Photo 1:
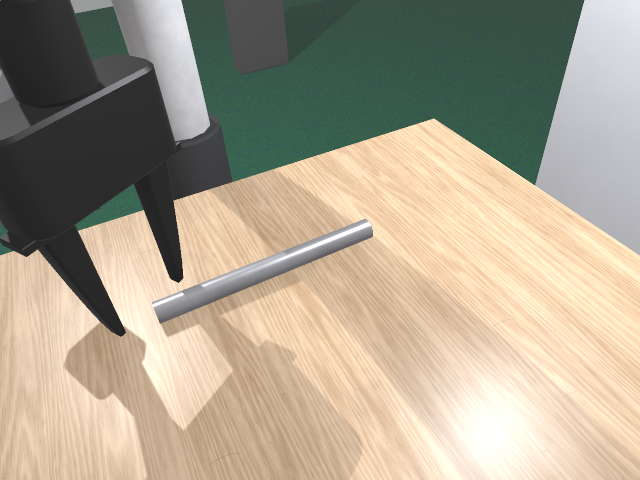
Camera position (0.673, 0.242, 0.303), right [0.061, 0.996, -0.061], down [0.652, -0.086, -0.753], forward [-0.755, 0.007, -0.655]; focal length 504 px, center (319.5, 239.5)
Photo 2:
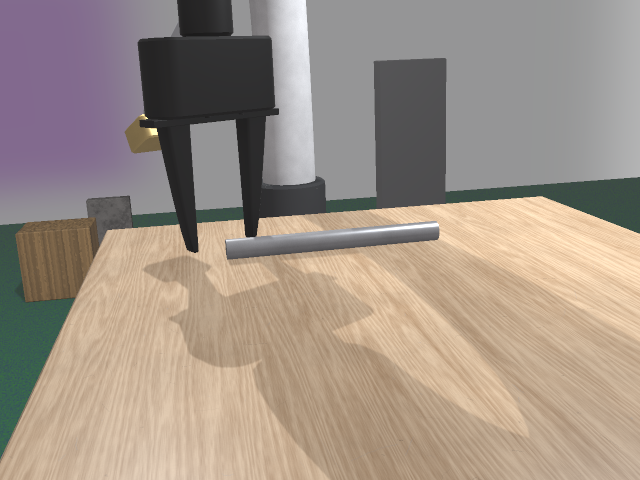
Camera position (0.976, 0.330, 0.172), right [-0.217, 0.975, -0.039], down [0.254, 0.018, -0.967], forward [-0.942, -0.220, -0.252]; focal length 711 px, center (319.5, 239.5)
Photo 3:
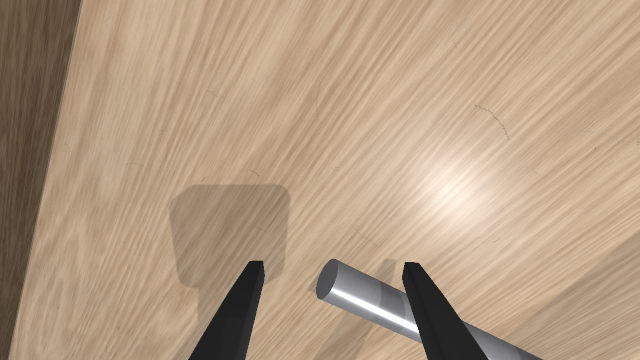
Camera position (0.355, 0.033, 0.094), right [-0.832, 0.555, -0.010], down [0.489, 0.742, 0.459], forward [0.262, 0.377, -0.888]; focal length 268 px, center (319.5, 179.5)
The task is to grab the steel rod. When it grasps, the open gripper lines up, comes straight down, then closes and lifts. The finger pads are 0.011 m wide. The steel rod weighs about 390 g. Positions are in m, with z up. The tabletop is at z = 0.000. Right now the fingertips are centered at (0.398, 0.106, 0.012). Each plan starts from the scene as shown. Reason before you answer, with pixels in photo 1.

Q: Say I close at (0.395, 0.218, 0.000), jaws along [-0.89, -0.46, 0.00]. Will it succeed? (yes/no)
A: Open fingertips: (275, 278) and (309, 323)
Their height above the table: 0.000 m
Way in: a finger hits the steel rod at (275, 260).
Answer: no

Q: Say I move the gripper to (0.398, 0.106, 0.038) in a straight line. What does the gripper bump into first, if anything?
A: Path of the gripper's tip: (149, 304) to (139, 281)
Height above the table: 0.012 m to 0.038 m
Nothing is in the way.
Answer: Nothing

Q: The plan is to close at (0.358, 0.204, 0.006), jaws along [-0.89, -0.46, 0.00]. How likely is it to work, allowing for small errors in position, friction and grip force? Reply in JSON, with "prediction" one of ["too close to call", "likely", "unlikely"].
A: Open fingertips: (259, 246) and (290, 285)
Their height above the table: 0.006 m
Way in: clear.
The fingers overlap it by 0.012 m from their tips.
Width at the pads: 0.018 m
Once gripped, the pads press on it head-on.
Weight: about 390 g
Center of mass: (269, 267), 0.006 m horizontally from the middle of where it's gripped
The pads can hold that.
Answer: {"prediction": "likely"}
